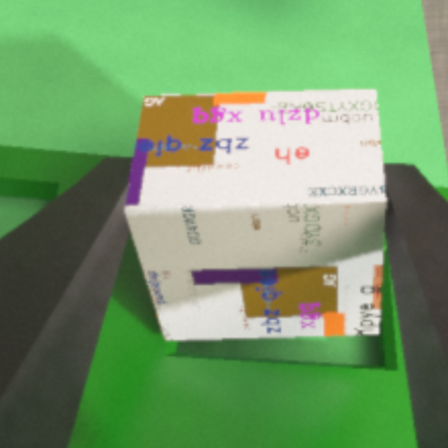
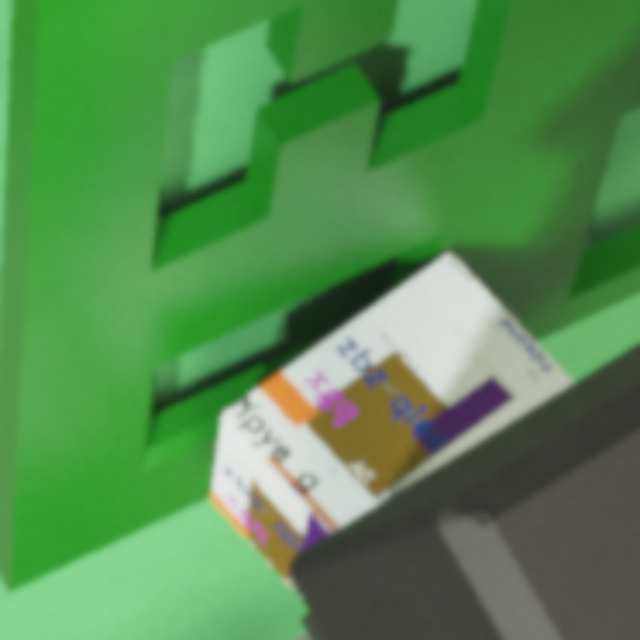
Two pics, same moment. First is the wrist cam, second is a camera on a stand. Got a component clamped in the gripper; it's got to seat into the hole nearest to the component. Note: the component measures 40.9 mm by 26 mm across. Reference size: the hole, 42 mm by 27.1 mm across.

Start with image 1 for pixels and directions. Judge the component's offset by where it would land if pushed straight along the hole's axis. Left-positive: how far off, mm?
3 mm
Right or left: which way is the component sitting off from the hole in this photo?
left
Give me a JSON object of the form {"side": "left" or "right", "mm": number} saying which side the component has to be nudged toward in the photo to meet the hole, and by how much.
{"side": "right", "mm": 3}
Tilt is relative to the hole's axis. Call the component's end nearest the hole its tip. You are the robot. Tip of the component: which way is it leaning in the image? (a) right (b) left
a
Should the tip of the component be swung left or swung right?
It should be swung left.
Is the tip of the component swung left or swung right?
It's swung right.
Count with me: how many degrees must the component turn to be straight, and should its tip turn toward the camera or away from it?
2 degrees, toward the camera.
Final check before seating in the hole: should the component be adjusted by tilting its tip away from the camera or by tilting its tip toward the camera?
It should be adjusted by tilting its tip 2° toward the camera.
